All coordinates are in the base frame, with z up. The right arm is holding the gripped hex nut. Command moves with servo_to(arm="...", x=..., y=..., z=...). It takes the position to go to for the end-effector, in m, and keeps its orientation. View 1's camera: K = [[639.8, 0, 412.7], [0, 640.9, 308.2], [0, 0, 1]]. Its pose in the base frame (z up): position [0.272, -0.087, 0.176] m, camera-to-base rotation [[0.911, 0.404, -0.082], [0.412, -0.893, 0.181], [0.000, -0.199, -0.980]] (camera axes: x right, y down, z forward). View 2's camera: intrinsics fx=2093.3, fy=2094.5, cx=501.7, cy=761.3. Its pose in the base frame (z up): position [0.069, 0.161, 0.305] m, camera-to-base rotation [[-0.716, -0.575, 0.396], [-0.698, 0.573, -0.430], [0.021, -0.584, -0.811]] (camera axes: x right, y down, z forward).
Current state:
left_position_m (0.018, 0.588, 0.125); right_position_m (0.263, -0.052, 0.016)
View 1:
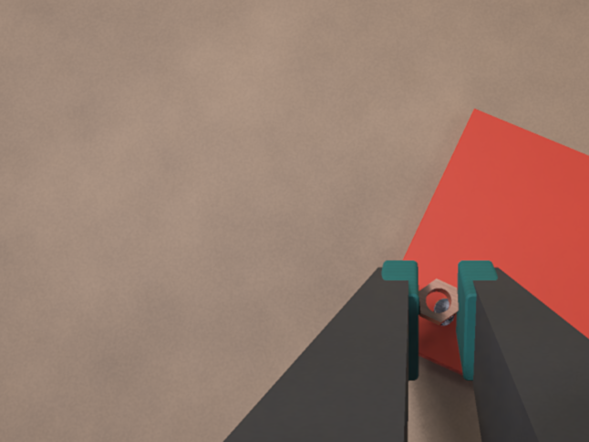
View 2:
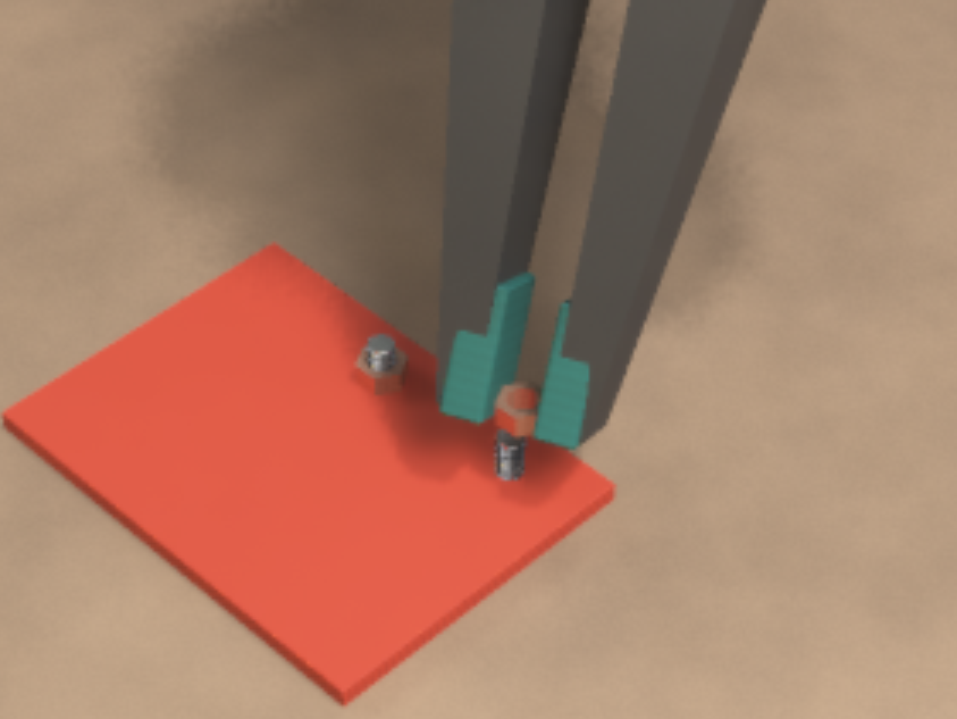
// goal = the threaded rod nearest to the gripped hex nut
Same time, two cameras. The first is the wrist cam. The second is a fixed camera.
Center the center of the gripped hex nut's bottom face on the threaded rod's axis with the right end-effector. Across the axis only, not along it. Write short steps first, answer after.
Now at (0.263, -0.052, 0.016)
Move by (0.002, 0.001, 0.000)
x: 0.263 + 0.002 = 0.265
y: -0.052 + 0.001 = -0.051
z: 0.016 + 0.000 = 0.016
=> servo_to(arm="right", x=0.265, y=-0.051, z=0.016)
